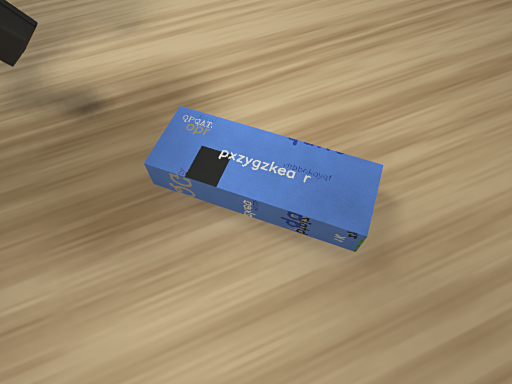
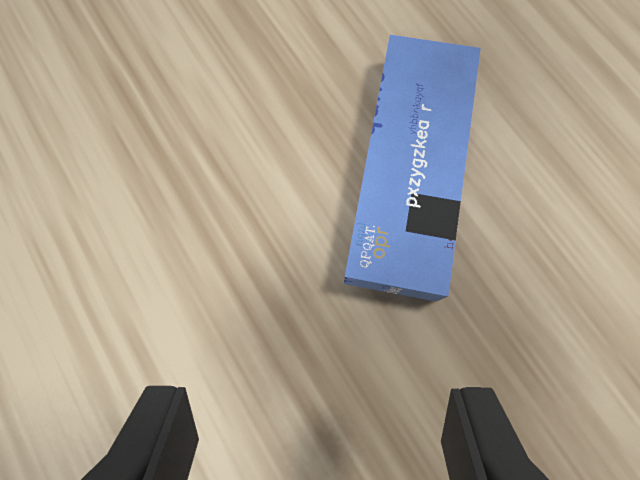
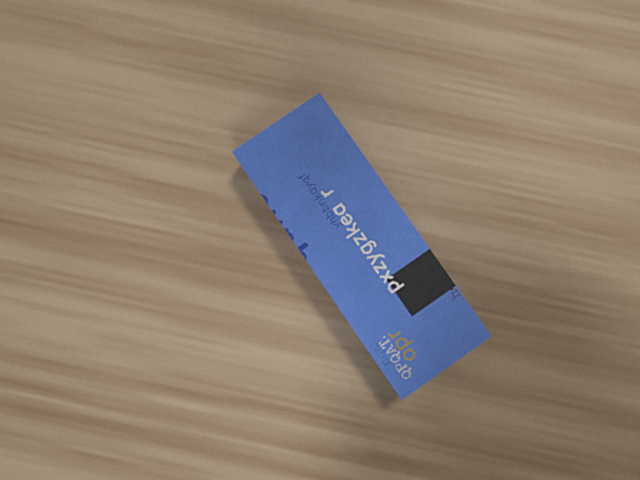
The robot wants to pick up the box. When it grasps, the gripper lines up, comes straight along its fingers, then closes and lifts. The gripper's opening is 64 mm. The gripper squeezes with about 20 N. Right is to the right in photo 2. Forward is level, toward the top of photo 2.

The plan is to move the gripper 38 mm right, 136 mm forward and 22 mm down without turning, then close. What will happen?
The fingers miss it, and close on air.
